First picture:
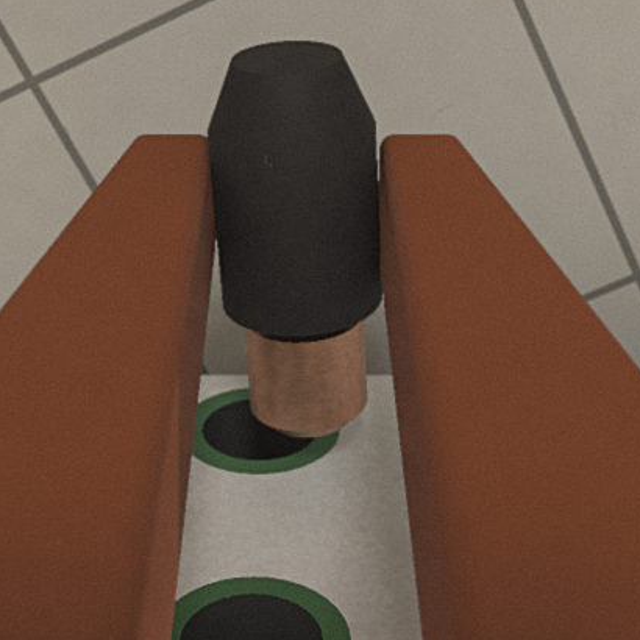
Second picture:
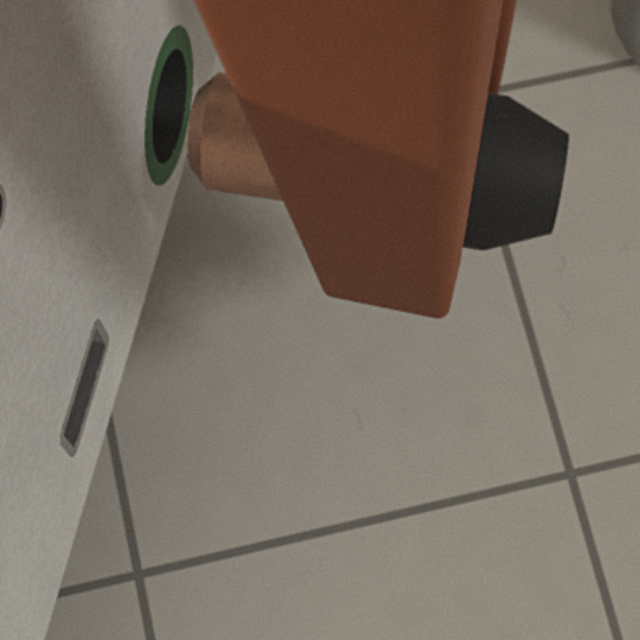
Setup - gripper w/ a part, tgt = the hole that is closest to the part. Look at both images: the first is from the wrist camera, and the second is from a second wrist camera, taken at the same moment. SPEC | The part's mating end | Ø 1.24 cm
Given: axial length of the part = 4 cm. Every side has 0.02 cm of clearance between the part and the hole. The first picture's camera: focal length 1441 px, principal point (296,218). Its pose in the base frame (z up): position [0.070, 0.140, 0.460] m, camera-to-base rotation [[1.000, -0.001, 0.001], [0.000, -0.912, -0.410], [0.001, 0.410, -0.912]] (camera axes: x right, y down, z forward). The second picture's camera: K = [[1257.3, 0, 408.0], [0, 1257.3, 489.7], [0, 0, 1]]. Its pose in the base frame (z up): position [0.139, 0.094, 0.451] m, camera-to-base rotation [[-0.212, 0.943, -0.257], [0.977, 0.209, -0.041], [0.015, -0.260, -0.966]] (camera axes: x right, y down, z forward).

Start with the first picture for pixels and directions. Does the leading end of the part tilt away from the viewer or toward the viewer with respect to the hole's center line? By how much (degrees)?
0 deg

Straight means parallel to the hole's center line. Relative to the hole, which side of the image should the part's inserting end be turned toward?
Left

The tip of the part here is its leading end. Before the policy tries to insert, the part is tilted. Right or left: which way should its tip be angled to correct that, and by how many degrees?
Left, 3 degrees

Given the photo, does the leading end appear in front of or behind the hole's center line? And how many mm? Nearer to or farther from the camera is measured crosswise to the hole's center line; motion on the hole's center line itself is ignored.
in front, 6 mm

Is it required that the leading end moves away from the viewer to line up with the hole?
yes
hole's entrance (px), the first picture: (259,428)
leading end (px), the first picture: (309,415)
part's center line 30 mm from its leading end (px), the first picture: (292,151)
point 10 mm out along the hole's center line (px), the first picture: (258,350)
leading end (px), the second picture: (197,129)
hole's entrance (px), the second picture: (169,107)
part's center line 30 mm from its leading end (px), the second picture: (471,170)
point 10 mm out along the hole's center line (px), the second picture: (254,124)
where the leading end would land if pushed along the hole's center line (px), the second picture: (147,119)
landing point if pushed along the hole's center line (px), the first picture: (309,460)

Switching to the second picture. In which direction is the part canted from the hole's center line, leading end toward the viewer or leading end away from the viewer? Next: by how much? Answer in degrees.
toward, 2 deg
